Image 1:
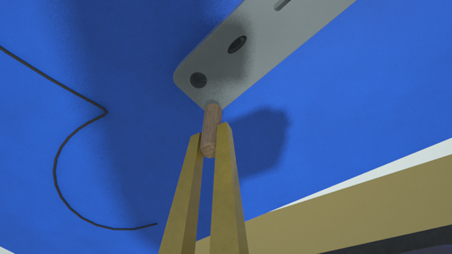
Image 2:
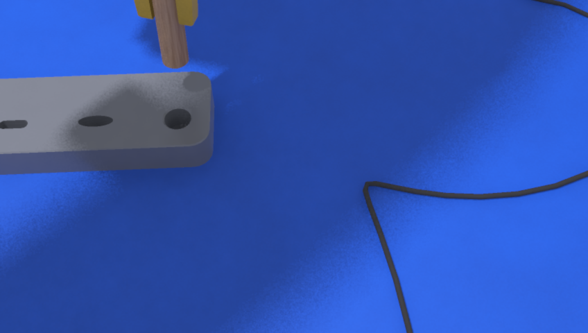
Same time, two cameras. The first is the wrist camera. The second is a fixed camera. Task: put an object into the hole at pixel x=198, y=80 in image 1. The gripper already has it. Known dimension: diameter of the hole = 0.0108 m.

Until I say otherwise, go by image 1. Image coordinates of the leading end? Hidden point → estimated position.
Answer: [213, 110]

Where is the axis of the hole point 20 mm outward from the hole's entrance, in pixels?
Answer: [193, 94]

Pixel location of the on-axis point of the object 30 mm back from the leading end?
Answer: [211, 142]

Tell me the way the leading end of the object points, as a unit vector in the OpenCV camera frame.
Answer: [0.00, -0.60, 0.80]

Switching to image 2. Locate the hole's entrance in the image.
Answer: [177, 117]

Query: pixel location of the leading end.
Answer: [175, 61]

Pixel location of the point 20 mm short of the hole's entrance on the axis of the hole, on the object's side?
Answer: [169, 83]

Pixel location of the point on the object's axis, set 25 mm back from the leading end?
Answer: [168, 9]

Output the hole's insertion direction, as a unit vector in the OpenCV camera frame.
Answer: [0.01, 0.58, 0.81]

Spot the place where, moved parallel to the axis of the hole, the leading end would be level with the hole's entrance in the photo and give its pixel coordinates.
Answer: [181, 88]

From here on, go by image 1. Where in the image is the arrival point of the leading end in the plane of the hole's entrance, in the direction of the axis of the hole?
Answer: [215, 98]

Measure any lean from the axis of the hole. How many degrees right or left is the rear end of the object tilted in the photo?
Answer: 2° right.

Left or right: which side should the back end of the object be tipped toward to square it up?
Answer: Left

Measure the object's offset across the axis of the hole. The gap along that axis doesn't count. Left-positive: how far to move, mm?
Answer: 13 mm

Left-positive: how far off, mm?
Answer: -13 mm

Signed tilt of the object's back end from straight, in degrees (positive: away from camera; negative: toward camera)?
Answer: +3°

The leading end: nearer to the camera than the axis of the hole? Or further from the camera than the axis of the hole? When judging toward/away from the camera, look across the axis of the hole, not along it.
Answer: further

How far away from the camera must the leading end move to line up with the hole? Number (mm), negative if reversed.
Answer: -9
